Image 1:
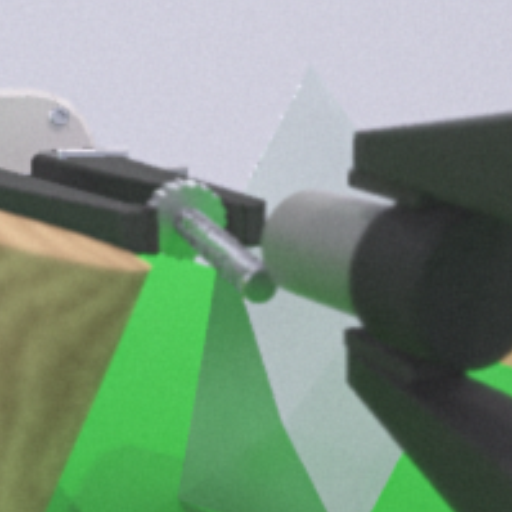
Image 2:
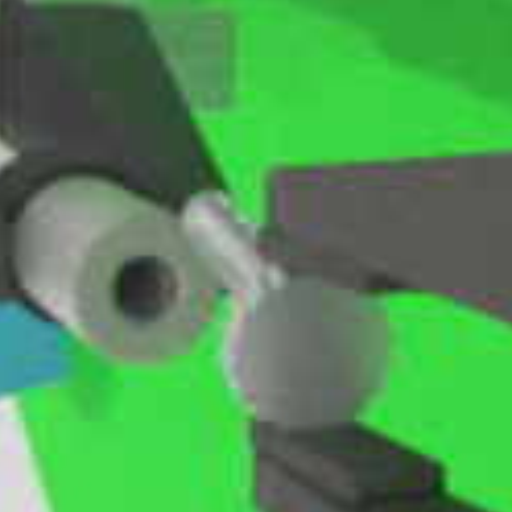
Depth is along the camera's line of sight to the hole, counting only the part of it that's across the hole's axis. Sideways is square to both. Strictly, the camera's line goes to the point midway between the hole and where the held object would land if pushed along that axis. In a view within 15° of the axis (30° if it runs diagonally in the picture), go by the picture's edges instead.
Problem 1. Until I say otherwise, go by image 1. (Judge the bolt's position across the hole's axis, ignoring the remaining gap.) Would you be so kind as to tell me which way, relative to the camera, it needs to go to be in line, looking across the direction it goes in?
Away from the camera

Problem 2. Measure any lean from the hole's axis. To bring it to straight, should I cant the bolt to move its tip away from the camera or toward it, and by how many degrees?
Tip away from the camera, 4°

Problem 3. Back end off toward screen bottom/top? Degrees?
Toward screen top, 8°

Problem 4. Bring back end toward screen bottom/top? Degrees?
Toward screen bottom, 8°

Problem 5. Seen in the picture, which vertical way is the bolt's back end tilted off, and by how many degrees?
Up, 8°

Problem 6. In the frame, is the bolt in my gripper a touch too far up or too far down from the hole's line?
down

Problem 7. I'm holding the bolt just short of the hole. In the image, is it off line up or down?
down
